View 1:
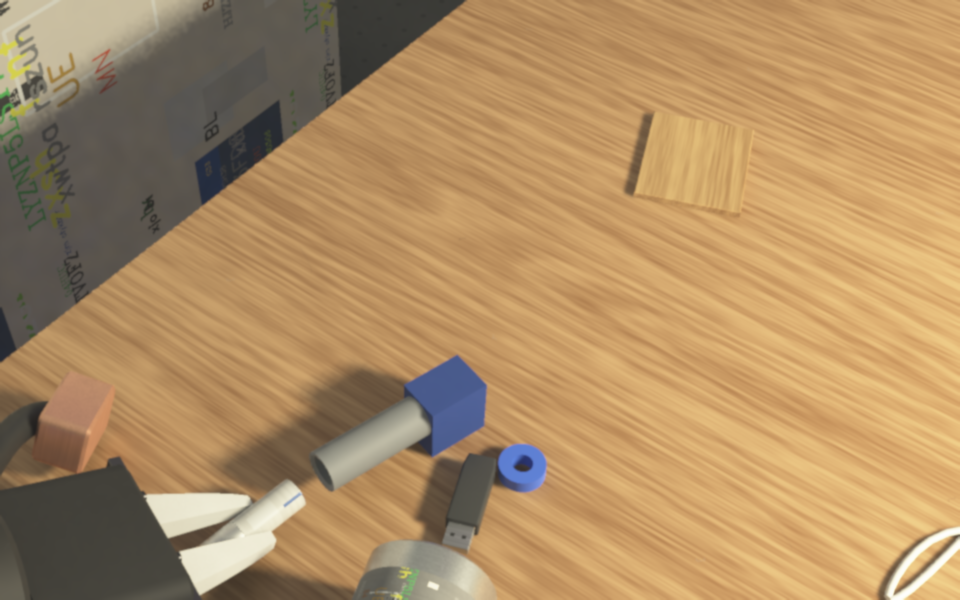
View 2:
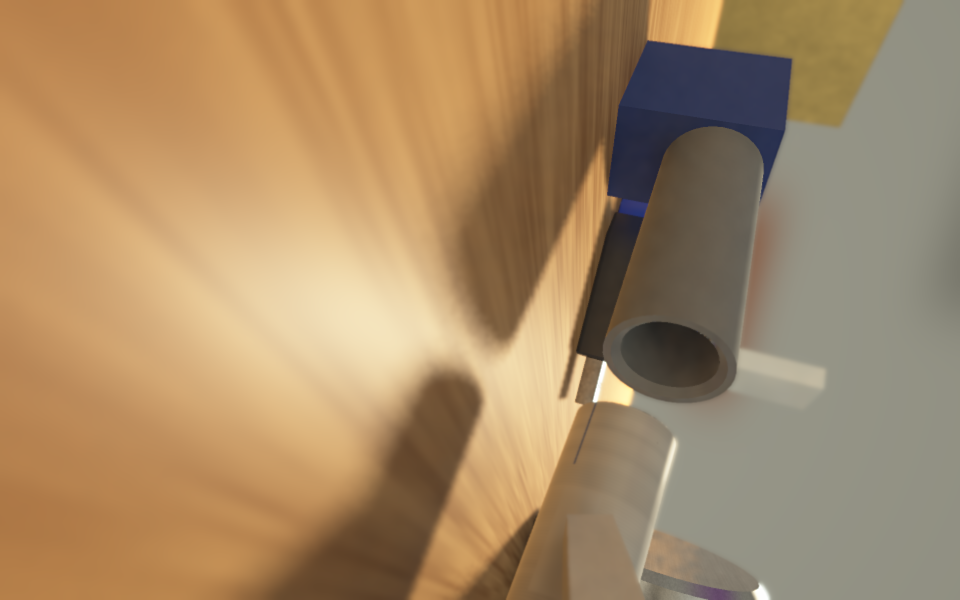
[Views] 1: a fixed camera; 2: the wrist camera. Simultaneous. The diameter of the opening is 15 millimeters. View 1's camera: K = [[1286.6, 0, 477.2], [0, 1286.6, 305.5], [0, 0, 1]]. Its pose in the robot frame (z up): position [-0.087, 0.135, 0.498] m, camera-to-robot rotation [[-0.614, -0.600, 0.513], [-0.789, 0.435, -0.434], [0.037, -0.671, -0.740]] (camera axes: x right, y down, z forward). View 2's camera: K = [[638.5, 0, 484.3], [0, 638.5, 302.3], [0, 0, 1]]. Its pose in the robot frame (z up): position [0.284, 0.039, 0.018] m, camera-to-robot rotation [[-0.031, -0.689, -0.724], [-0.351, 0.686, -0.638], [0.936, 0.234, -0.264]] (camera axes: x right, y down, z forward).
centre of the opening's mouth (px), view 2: [667, 362]
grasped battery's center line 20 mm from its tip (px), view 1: [260, 519]
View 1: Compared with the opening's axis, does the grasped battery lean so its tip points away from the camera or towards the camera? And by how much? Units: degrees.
away, 1°
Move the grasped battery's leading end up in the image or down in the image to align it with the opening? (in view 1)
up
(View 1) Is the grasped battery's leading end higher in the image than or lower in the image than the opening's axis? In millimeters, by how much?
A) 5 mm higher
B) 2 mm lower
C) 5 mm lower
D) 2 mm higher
B
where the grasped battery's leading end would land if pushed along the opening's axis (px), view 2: [644, 356]
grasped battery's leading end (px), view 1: [295, 492]
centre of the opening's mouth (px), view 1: [321, 472]
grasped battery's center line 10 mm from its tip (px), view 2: [604, 492]
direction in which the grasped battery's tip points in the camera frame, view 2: [0.39, -0.75, 0.54]
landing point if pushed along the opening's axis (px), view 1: [321, 476]
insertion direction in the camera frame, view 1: [0.79, -0.44, 0.43]
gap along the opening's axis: 14 mm
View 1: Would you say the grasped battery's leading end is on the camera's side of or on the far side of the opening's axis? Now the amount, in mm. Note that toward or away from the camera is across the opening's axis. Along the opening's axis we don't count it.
far side, 3 mm
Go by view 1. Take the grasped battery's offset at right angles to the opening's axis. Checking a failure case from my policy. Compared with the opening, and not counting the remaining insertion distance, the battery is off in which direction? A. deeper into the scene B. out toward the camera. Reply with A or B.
A
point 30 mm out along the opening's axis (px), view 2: [626, 542]
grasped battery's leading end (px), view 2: [625, 428]
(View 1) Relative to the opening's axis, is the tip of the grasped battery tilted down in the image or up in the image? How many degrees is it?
up, 7°
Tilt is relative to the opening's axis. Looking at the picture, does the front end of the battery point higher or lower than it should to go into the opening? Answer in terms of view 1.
higher
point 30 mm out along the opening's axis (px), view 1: [263, 505]
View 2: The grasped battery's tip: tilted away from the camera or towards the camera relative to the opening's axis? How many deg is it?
towards, 7°
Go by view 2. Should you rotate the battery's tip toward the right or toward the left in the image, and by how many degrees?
Toward the left, 3°
